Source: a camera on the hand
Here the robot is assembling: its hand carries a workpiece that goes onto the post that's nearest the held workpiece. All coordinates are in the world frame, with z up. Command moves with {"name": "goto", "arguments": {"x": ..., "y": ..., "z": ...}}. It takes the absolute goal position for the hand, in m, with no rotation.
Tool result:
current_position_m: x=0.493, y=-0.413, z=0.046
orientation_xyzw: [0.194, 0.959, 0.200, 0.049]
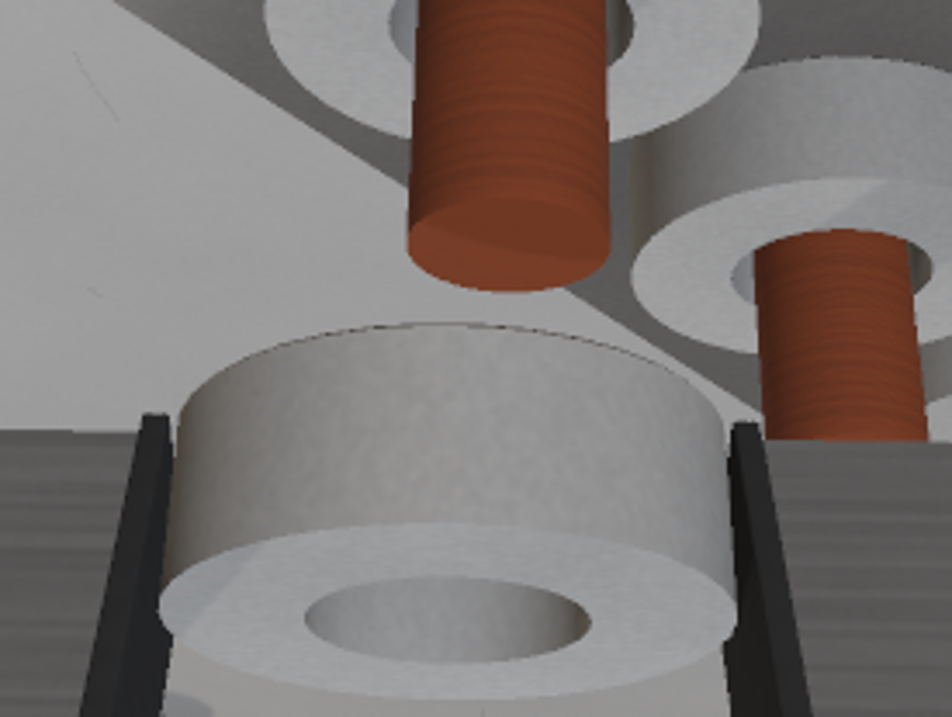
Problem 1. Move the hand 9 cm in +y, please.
{"name": "goto", "arguments": {"x": 0.493, "y": -0.323, "z": 0.046}}
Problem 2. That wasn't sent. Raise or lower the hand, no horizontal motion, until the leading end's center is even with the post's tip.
{"name": "goto", "arguments": {"x": 0.493, "y": -0.413, "z": 0.035}}
